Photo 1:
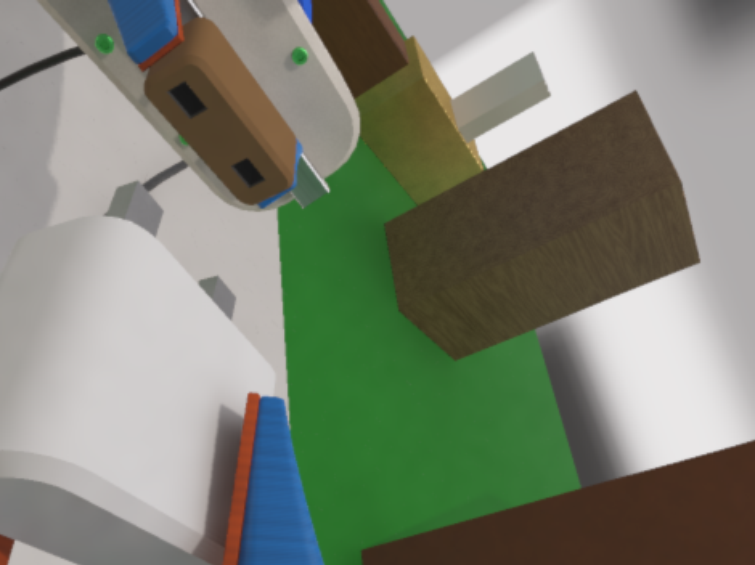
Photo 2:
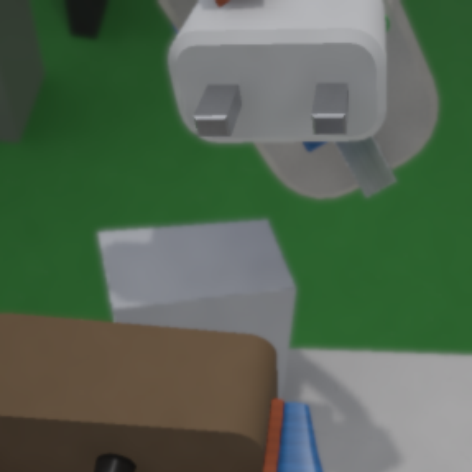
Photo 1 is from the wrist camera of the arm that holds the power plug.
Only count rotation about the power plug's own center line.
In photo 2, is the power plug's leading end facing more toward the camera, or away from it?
toward
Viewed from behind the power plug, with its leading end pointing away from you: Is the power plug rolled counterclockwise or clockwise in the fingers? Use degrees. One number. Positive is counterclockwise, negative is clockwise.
+26
